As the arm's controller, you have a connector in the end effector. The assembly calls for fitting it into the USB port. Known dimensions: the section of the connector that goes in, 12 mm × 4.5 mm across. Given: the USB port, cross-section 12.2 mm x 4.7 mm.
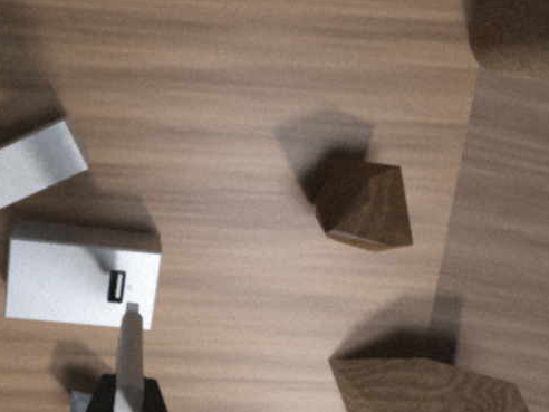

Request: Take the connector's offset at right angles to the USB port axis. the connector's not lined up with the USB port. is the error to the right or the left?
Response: to the right
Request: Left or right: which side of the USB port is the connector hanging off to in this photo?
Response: right
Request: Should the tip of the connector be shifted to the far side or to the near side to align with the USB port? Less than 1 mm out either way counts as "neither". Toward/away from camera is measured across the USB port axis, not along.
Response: Near side
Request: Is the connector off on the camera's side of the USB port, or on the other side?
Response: the other side
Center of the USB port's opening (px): [116, 286]
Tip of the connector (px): [130, 317]
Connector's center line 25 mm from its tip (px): [129, 356]
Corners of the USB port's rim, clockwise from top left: [112, 271], [124, 272], [120, 302], [108, 300]
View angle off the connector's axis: 29 degrees
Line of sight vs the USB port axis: 26 degrees
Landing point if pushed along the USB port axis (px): [131, 296]
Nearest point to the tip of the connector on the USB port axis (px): [115, 307]
